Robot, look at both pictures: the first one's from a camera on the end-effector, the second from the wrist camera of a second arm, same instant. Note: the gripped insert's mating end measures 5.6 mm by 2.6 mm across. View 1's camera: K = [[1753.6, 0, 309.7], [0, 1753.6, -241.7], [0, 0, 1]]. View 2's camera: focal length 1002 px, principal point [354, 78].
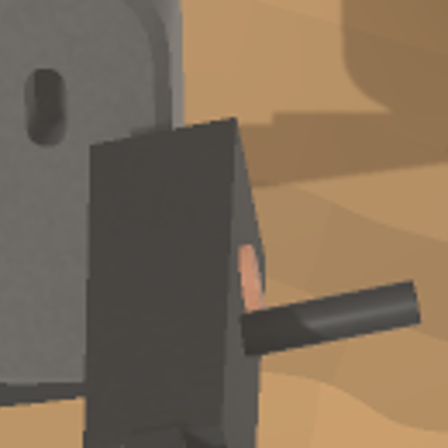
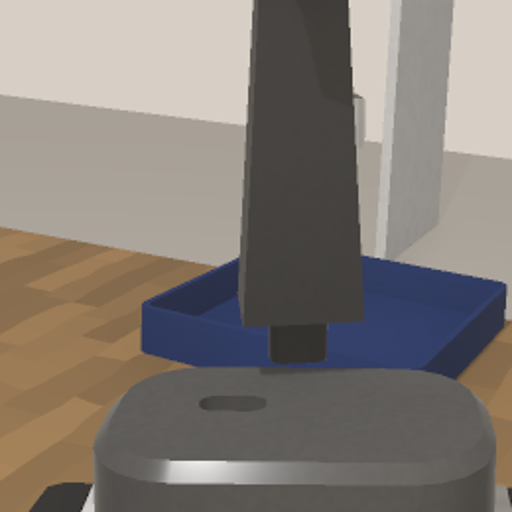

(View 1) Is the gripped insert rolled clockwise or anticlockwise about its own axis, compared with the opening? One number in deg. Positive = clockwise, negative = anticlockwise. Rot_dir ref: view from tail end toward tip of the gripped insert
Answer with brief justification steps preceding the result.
Across its tip, its midline runs from [162, 176] to [197, 169]
Matched to the opening, that would run from [162, 173] to [198, 172]
So it's rolled about 10° anticlockwise
So: -10
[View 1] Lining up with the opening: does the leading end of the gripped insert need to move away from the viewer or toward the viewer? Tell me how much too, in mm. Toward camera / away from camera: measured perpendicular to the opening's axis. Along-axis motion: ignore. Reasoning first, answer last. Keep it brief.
View 1: tip at [180, 172], opening at [46, 107]
View 2: tip at [298, 358], opening at [233, 403]
Let g be the gap along the axis, d the offset away from view 1's camera, and s the offset to the right in view 1
s ≈ 10.4 mm
In view 1 it looks 1.7 mm out along the axis: 0.41 g + 0.91 d - 0.09 s = 1.7
In view 2 it looks 3.8 mm out along the axis: 0.91 g - 0.15 d + 0.39 s = 3.8
Solving: g = 0.2 mm, d = 2.8 mm
So: 2.8 mm toward
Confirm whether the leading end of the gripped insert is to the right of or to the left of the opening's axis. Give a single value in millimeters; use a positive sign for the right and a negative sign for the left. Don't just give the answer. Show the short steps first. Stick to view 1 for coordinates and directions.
Tip at [180, 172], opening at [46, 107]
Gap along the axis ≈ 0.2 mm
Pushed straight in, it lands at [180, 171]
Its miss has a component of 144.6 px to the right
Scale that way ≈ 13.92 px/mm
Offset = 144.6 / 13.92 = 10.4 mm
So: 10.4
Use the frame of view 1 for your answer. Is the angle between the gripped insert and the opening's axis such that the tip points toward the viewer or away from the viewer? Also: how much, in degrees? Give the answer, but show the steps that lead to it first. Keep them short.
If it were straight, the gripped insert would be seen about 25° from end-on
It's seen about 25° from end-on
Its tail end leans 25 - 25 = 0°
So: 0°
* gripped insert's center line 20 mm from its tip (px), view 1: [174, 314]
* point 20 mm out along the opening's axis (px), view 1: [4, 239]
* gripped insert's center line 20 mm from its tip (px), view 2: [298, 152]
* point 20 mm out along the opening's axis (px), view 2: [231, 177]
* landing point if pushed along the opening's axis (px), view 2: [298, 360]
